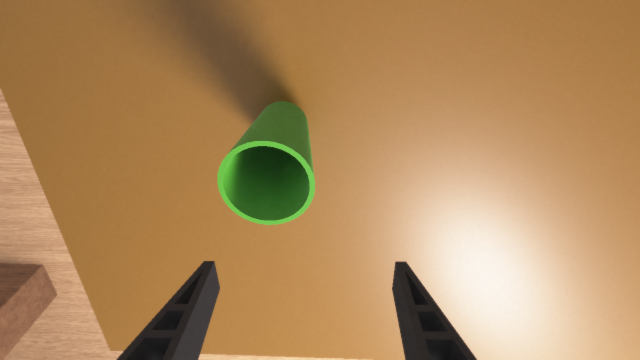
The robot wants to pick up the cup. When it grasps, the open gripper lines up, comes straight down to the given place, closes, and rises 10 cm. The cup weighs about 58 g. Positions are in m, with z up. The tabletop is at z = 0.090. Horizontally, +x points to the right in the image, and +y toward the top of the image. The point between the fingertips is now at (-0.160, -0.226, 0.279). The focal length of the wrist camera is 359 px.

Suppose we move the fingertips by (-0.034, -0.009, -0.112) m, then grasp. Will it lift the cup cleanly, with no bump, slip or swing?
Yes.
